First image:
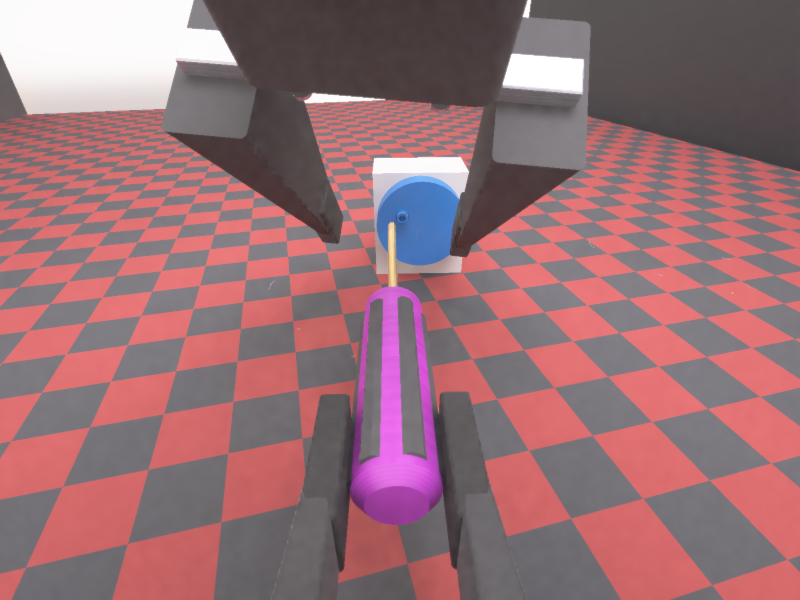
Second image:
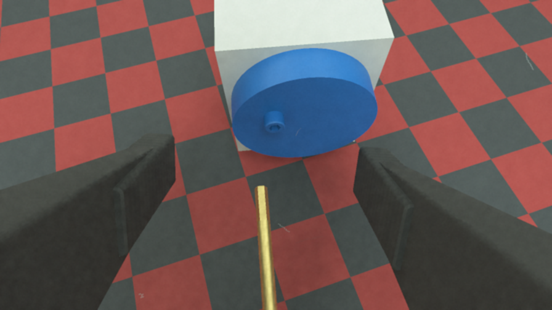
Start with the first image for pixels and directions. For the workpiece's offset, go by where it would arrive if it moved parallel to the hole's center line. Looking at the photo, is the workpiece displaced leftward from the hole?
Yes

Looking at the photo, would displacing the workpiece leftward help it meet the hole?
No

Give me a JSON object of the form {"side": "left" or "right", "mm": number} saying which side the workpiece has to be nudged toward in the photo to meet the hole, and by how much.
{"side": "right", "mm": 5.6}

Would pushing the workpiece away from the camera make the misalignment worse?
No
